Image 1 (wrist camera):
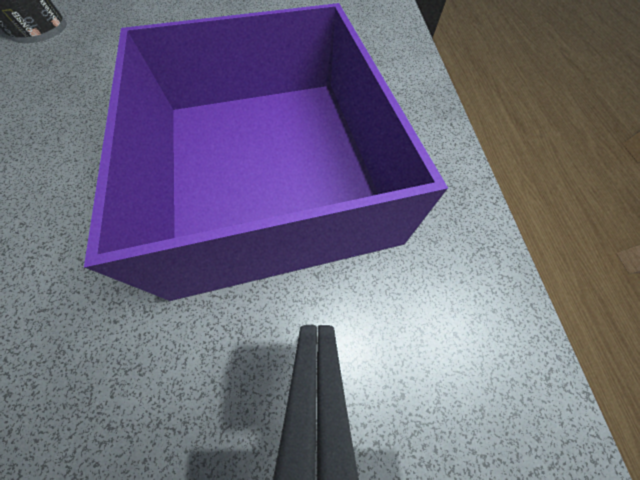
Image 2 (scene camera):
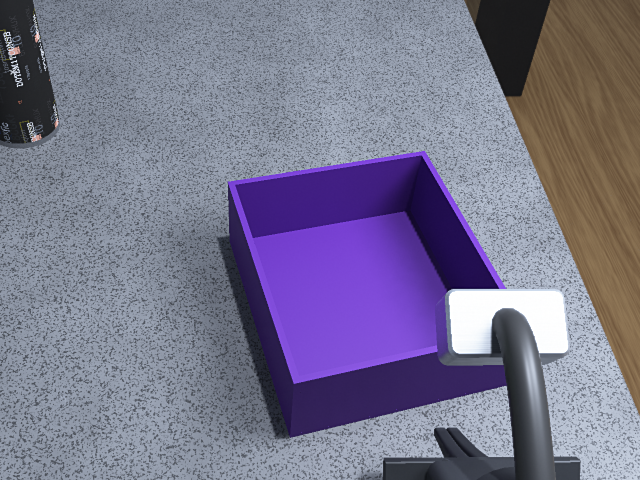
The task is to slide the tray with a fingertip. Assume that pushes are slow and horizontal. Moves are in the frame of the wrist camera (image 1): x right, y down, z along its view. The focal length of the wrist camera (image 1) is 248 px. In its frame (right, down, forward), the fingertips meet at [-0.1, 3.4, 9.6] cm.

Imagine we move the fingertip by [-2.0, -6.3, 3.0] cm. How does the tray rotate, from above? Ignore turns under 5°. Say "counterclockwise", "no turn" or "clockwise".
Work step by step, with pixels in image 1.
The push goes from [317, 329] to [277, 183].
In image 1, it goes mostly up.
The center of mass is at [266, 147]. Projected to the push's height, it's at [260, 122].
The push's line passes through the center of mass.
Pushing up, through the center of mass, slides it with almost no turn.
Answer: no turn

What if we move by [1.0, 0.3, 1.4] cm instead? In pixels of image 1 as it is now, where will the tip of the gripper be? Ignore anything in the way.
[340, 324]

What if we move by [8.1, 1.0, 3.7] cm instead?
[469, 322]

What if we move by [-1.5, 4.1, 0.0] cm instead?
[277, 436]
